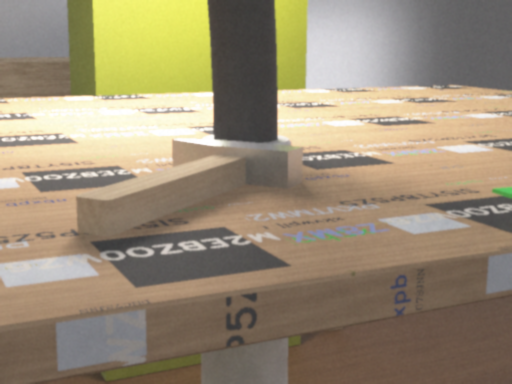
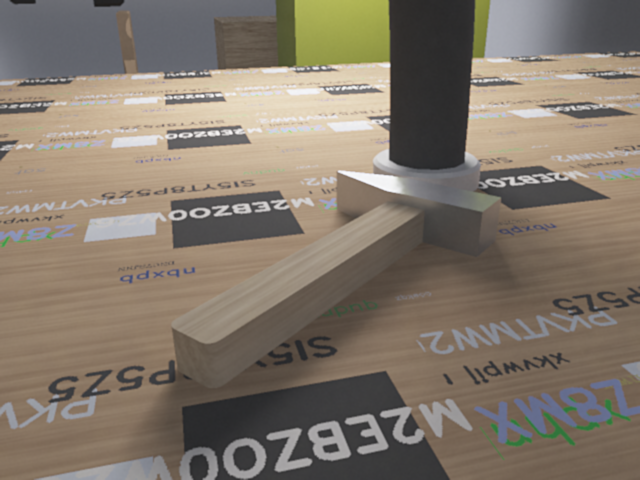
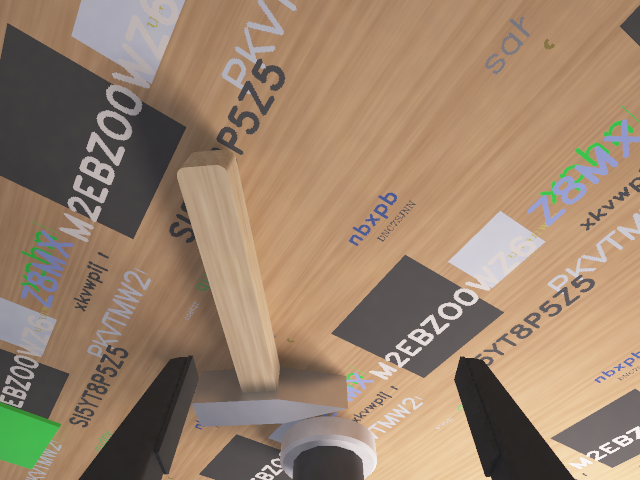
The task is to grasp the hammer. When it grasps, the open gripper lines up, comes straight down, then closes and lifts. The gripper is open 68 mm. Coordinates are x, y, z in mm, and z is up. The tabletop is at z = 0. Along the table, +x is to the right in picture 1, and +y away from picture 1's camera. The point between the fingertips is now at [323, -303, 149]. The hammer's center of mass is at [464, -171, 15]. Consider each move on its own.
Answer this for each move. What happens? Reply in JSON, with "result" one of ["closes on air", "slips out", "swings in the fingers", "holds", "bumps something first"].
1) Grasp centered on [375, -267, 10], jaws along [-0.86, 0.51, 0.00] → {"result": "bumps something first"}
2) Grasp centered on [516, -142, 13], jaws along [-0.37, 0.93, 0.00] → {"result": "closes on air"}
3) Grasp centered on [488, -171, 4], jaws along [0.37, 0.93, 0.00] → {"result": "holds"}
